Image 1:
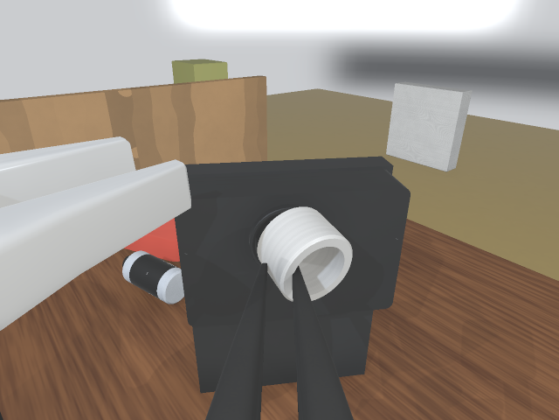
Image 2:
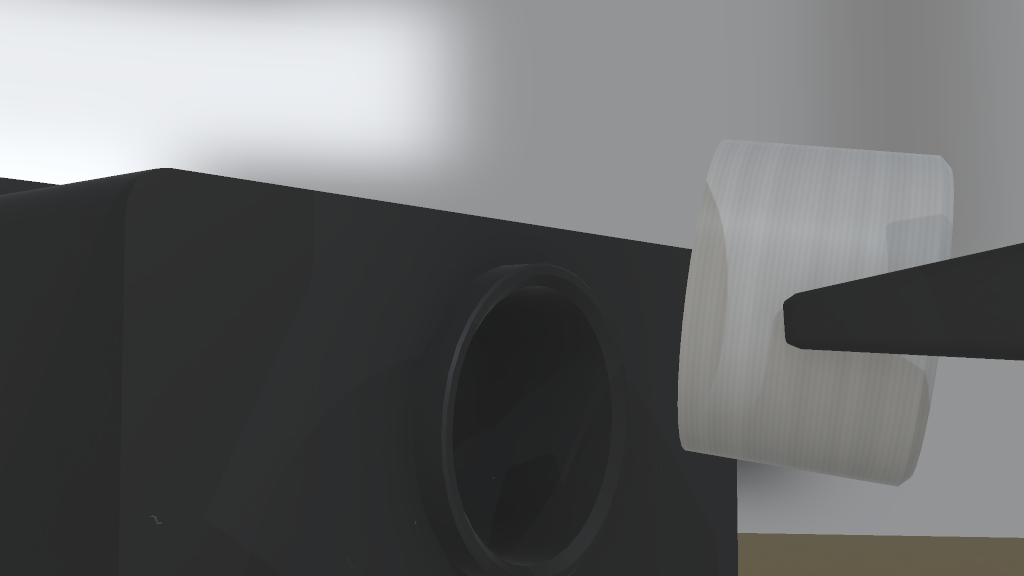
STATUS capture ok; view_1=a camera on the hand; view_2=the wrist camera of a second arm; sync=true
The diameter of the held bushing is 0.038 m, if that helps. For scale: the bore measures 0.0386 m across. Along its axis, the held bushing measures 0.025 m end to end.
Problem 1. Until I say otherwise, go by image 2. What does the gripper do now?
Tilt the held bushing's rear end 7 degrees up in the image and 19 degrees towards the camera, pivoting on its leading end. Move the held bushing 17 mm down in the image and 3 mm away from the camera. Then guide it straight in.
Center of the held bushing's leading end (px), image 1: (292, 239)
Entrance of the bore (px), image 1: (288, 243)
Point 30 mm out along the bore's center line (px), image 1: (298, 273)
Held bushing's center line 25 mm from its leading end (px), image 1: (318, 271)
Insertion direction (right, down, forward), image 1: [-0.14, -0.43, 0.89]
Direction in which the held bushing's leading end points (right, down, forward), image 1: [-0.45, -0.51, 0.73]
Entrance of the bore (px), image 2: (549, 424)
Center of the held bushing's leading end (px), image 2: (707, 295)
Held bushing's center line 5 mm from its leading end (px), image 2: (749, 300)
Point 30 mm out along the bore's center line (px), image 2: (753, 436)
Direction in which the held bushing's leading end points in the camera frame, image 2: [-0.94, -0.12, 0.31]
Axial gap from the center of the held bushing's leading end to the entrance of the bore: 25 mm
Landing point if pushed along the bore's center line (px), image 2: (537, 300)
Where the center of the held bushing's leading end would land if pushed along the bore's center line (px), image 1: (284, 216)

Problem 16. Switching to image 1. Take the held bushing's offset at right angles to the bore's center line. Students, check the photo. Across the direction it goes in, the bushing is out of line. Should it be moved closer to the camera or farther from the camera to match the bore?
Farther

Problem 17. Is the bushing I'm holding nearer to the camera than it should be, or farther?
It's nearer than it should be.
